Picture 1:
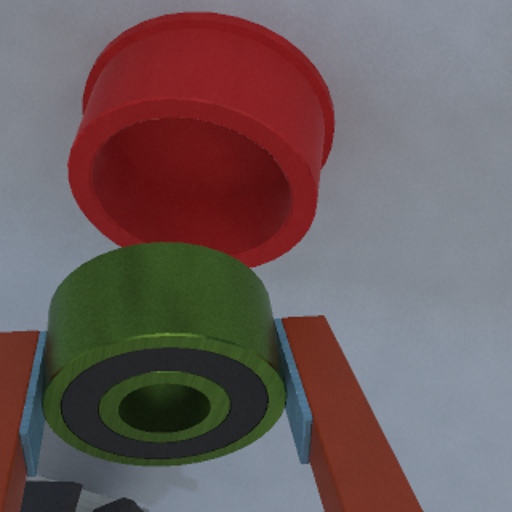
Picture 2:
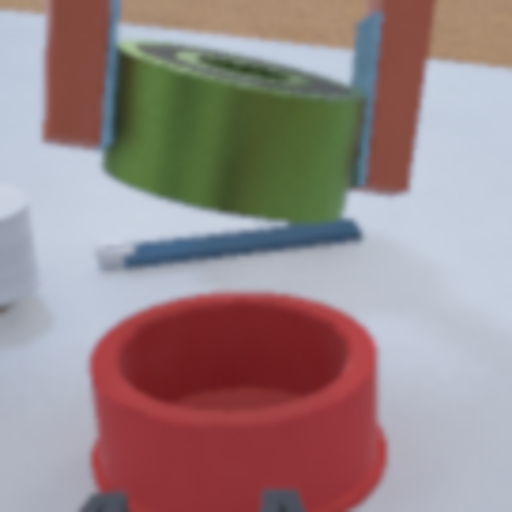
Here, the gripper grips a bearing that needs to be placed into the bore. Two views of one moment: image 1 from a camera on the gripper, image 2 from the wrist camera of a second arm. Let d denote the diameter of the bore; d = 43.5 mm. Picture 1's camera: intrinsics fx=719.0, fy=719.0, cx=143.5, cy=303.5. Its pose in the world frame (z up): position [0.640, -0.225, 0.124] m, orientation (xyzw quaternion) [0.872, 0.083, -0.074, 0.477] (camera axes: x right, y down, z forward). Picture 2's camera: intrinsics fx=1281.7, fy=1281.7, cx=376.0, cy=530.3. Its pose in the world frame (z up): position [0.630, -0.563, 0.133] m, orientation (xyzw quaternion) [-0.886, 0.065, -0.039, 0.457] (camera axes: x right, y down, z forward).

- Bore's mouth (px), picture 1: x=188, y=197
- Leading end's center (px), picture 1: x=159, y=320
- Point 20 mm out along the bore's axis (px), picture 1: x=171, y=270
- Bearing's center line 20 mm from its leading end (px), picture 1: x=164, y=409
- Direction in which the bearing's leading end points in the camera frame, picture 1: [-0.03, -0.76, 0.65]
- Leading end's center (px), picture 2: x=224, y=187
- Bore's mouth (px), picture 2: x=234, y=351
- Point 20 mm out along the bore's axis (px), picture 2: x=228, y=252
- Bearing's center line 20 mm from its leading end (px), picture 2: x=243, y=68
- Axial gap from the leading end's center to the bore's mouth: 32.1 mm
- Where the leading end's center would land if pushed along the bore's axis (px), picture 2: x=234, y=351
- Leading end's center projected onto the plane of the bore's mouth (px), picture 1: x=188, y=198
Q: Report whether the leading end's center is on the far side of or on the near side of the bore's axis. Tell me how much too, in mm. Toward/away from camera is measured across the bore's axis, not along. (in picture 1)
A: Far side, 0.1 mm
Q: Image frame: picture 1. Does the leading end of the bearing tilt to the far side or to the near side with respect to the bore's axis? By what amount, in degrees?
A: Far side, 9°
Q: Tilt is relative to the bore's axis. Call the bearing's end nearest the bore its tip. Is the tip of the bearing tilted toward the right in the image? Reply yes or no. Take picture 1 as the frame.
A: no
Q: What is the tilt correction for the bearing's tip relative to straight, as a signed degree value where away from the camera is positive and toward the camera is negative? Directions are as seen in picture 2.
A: +9°
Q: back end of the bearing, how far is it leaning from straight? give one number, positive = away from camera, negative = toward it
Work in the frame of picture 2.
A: +9°
